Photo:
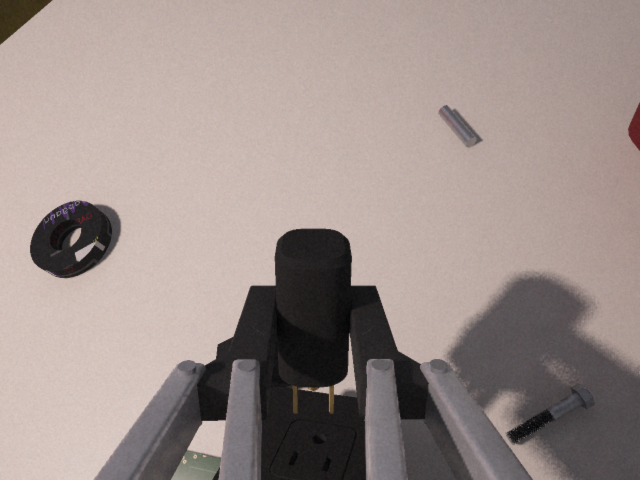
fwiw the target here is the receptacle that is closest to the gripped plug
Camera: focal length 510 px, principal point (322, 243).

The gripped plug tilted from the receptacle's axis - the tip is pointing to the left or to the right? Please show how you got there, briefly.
Tip at (313, 398)
50 mm back along its center line: (313, 278)
If it were straight, that would be at (302, 276)
The difference has a component of 10.2 px to the right
At about 3.04 px/mm, that's 10.2 / 3.04 = 3.4 mm
Its tail end leans asin(3.4 / 50) = 4° that way, so its tip points to the left
Answer: Left
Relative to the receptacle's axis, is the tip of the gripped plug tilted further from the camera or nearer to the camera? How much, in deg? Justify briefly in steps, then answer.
If it were straight, the gripped plug would be seen about 51° from end-on
It's seen about 49° from end-on
Its tail end leans 51 - 49 = 2° nearer to the camera, so its tip points further from the camera
Answer: 2 degrees further
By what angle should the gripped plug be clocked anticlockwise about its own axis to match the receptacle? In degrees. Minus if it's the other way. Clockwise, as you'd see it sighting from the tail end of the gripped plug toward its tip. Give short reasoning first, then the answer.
Across its tip, its midline runs from (294, 398) to (332, 398)
Matched to the receptacle, that would run from (295, 394) to (332, 402)
So it's rolled about 17° anticlockwise
Answer: -17
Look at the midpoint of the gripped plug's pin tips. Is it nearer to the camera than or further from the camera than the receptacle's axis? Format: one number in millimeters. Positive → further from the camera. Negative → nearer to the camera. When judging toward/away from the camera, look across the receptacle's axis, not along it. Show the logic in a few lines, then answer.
Tip at (313, 398), receptacle at (314, 450)
Gap along the axis ≈ 20.3 mm
Pushed straight in, it lands at (317, 440)
Its miss has a component of 9.2 px further from the camera
Scale that way ≈ 1.97 px/mm
Offset = 9.2 / 1.97 = 4.7 mm
Answer: 4.7
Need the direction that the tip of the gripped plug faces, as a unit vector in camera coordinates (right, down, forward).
[-0.01, 0.91, 0.41]
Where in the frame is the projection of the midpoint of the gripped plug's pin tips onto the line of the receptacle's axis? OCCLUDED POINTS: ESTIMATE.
(310, 407)
